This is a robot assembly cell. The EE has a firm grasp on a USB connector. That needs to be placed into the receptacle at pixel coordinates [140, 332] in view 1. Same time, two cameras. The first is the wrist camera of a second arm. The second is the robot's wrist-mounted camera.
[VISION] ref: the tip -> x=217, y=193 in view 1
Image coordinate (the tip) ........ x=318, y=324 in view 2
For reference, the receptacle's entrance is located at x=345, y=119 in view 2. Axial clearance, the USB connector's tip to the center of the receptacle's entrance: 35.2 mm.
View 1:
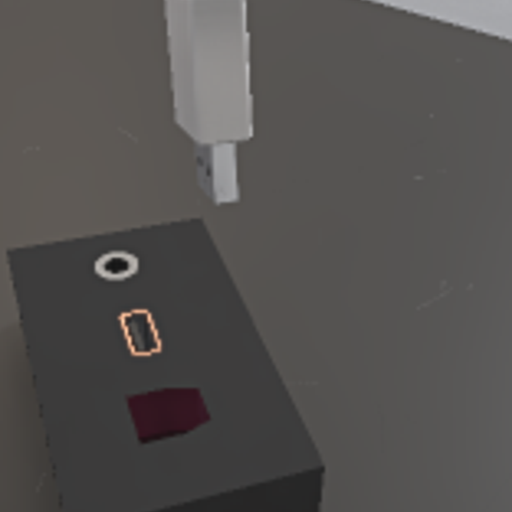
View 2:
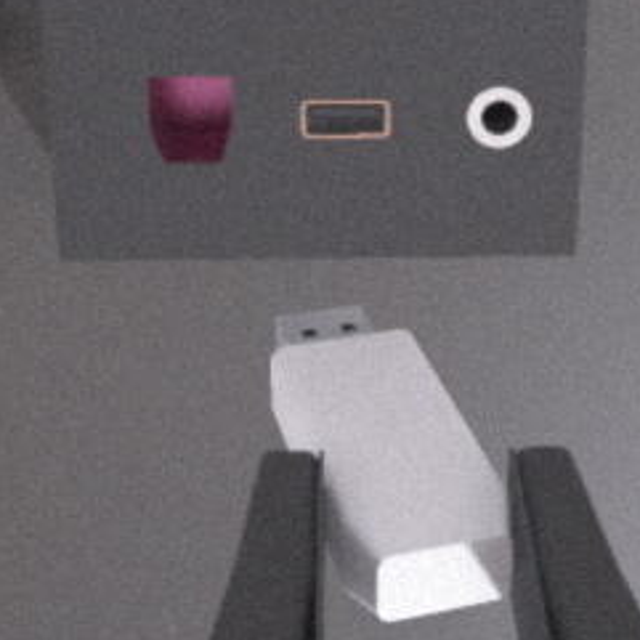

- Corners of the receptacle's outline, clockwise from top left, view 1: x=122, y=316, x=145, y=311, x=160, y=349, x=135, y=354
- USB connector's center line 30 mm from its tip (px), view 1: x=205, y=29
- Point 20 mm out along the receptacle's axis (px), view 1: x=134, y=258
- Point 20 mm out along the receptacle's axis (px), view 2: x=346, y=170
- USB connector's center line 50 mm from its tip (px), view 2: x=436, y=558
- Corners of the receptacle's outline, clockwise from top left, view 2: x=304, y=103, x=386, y=102, x=386, y=134, x=304, y=135
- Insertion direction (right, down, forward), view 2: [-0.03, -0.30, 0.95]
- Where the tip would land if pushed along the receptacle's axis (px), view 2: x=320, y=213
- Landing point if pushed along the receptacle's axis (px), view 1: x=218, y=329

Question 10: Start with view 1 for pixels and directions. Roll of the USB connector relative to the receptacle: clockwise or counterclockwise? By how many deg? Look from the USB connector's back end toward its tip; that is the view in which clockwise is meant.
0.0°

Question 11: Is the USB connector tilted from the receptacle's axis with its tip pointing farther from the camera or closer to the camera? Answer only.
Closer

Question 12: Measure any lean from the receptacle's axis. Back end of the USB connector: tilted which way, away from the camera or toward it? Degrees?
Away from the camera, 14.6°

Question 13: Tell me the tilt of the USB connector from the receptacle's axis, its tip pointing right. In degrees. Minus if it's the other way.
2.7

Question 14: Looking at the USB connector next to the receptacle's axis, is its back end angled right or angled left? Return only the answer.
Left
